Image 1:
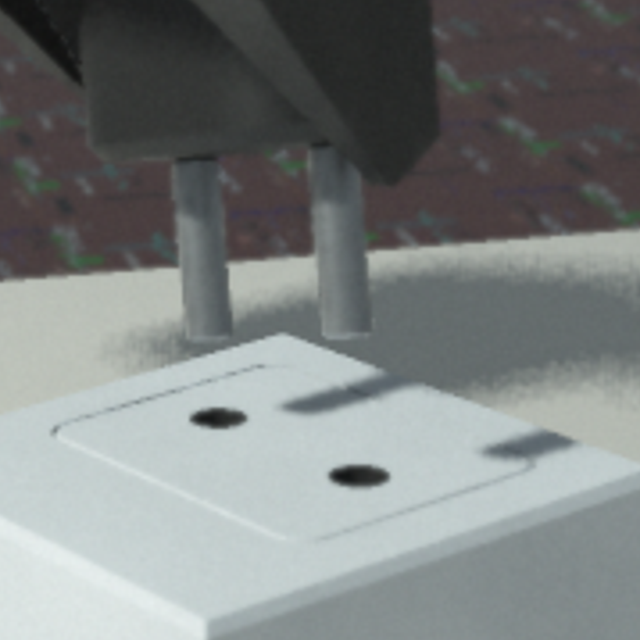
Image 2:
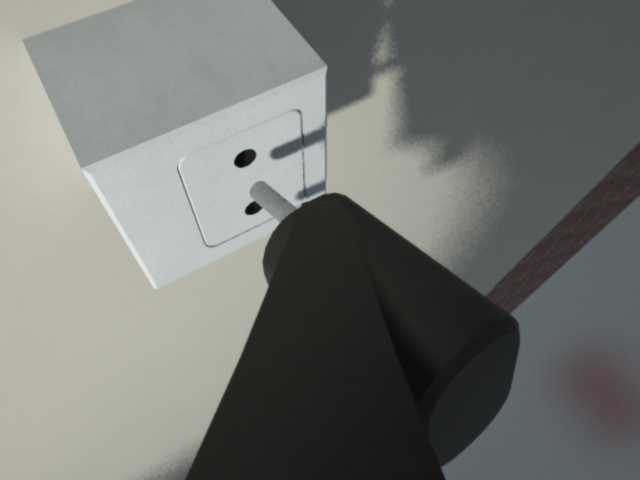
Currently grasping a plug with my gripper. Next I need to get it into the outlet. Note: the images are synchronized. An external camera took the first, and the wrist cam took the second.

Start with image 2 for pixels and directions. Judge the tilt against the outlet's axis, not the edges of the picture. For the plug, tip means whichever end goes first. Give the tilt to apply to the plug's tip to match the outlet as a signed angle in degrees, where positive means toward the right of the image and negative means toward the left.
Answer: +11°
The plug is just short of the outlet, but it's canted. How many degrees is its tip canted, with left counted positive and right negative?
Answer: +11°
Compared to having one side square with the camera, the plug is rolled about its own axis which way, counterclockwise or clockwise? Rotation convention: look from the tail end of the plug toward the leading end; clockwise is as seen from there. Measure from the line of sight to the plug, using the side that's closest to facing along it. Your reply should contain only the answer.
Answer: Clockwise
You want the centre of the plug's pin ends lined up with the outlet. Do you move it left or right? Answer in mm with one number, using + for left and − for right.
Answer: -1
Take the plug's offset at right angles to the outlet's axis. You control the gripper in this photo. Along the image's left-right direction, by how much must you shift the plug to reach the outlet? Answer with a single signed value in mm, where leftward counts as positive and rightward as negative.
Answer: -1 mm
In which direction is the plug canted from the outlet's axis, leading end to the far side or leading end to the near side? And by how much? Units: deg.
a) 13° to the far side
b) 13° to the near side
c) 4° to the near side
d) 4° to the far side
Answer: a
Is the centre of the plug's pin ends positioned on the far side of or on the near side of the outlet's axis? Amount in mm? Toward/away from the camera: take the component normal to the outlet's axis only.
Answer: 0 mm
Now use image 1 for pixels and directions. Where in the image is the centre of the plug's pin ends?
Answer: (277, 339)
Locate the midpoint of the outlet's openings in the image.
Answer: (286, 446)
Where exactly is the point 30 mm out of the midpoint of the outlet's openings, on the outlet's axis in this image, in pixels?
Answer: (279, 128)
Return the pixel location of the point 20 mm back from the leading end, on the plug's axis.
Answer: (257, 117)
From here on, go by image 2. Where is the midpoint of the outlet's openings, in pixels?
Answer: (250, 184)
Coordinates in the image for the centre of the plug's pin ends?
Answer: (267, 220)
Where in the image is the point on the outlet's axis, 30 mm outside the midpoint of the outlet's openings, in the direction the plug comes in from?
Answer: (314, 284)
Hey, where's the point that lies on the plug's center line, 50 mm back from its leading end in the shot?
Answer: (429, 365)
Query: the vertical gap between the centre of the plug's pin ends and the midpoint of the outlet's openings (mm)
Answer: 11 mm
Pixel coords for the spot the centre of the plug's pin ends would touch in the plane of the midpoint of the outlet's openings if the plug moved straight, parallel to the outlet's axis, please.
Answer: (246, 187)
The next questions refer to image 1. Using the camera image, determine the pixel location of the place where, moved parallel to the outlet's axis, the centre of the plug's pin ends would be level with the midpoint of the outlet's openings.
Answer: (279, 450)
